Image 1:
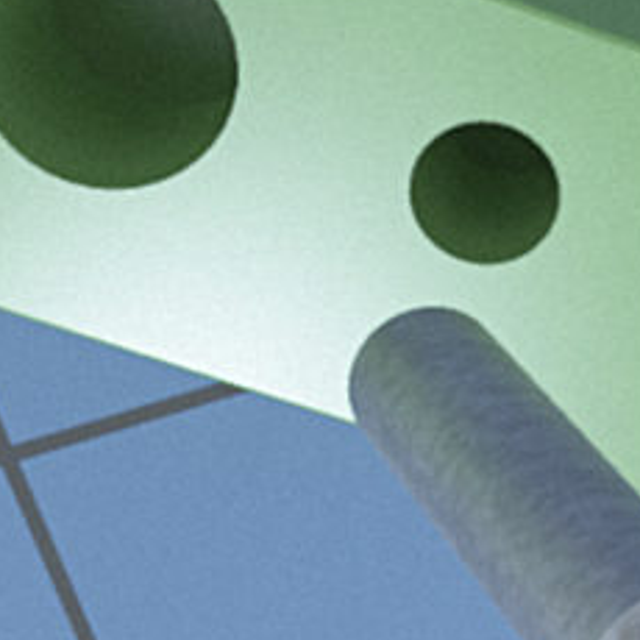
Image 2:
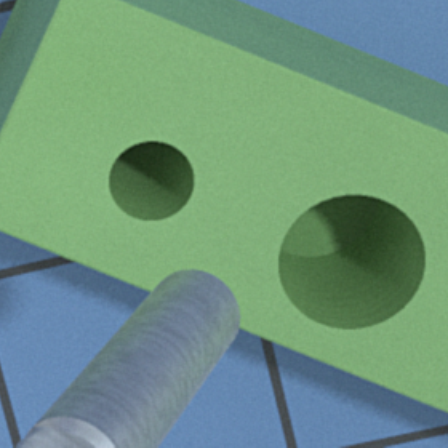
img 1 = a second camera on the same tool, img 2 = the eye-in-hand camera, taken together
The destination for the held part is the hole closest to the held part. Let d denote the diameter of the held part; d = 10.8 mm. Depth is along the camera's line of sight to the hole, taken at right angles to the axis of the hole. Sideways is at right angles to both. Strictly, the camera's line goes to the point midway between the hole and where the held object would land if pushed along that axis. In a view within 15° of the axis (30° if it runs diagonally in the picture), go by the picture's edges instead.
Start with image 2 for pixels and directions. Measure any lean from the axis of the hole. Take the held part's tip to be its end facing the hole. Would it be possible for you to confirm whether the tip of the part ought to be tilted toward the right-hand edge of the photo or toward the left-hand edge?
It ought to be tilted toward the left-hand edge.

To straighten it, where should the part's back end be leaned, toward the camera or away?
It should be leaned away from the camera.

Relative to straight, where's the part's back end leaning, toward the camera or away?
It's leaning toward the camera.
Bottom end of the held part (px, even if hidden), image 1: (421, 375)
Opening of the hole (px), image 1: (484, 193)
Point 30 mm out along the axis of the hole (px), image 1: (446, 306)
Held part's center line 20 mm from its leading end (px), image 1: (512, 483)
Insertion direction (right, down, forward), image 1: [-0.08, -0.31, 0.95]
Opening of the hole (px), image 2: (151, 181)
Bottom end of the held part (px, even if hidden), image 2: (197, 309)
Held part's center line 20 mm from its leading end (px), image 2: (152, 366)
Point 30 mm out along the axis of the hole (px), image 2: (179, 260)
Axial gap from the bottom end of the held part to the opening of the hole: 45 mm
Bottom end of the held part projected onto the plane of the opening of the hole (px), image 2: (152, 181)
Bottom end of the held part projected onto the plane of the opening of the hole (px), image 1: (483, 193)
